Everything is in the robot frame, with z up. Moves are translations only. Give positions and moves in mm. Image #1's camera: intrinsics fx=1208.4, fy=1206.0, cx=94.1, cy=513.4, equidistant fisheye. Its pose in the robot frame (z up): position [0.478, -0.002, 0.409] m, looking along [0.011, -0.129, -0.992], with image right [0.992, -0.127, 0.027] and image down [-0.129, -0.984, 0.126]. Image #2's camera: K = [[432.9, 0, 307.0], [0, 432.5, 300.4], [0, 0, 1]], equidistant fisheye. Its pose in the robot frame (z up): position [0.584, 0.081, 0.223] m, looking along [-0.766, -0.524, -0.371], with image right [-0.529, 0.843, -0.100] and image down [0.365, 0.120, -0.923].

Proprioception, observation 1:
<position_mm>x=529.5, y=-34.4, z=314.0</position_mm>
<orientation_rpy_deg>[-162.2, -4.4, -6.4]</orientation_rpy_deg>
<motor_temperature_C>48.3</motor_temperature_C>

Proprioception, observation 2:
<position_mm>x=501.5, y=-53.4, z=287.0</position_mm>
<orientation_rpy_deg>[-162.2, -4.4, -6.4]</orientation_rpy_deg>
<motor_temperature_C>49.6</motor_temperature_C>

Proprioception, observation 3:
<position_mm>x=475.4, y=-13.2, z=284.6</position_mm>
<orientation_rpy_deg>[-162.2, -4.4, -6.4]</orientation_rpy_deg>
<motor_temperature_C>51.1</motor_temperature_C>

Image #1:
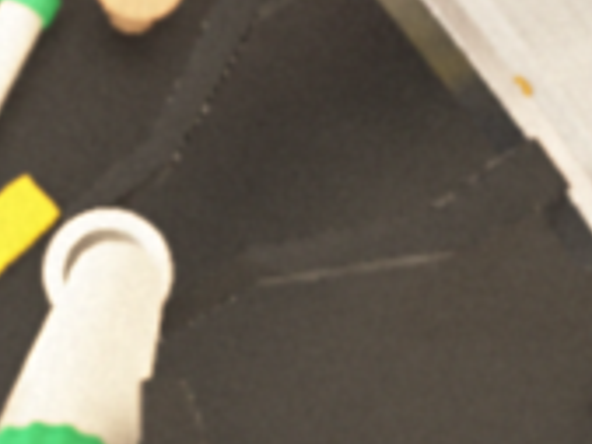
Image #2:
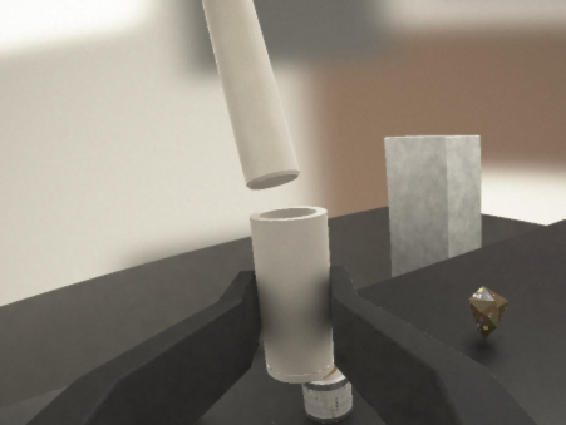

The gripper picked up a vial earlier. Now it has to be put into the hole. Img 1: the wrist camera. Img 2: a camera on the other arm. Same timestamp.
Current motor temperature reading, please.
51.1 C
